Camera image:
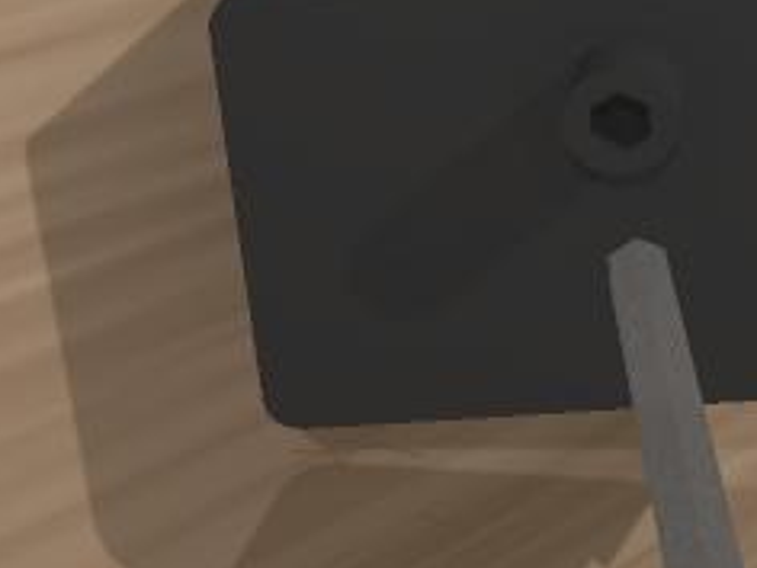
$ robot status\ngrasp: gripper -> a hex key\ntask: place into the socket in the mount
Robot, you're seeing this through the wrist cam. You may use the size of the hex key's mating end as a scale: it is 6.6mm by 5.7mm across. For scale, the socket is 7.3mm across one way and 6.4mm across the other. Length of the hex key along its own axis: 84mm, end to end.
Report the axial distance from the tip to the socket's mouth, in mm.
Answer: 11.4 mm
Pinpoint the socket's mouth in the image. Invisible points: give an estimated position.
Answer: [620, 122]
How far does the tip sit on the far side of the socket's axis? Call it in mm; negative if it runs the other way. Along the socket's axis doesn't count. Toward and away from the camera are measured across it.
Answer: 10.0
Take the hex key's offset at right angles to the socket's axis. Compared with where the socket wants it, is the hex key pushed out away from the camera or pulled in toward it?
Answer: Pushed out
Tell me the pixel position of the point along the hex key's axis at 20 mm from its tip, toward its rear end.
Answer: [661, 376]
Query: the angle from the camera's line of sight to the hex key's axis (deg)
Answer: 31 degrees
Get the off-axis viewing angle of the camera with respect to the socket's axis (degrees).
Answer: 27 degrees
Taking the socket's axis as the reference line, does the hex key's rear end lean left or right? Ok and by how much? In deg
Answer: Right, 10 degrees
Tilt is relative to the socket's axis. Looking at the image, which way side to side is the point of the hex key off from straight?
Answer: Left
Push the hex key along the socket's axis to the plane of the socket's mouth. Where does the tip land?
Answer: [643, 208]
